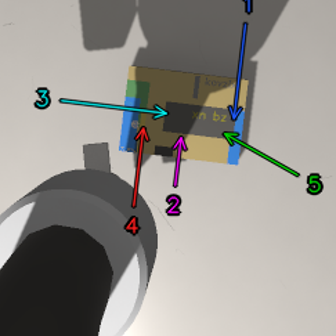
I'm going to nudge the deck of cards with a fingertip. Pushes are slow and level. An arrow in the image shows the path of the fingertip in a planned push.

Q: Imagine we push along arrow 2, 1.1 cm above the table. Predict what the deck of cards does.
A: It slides along with almost no turn.
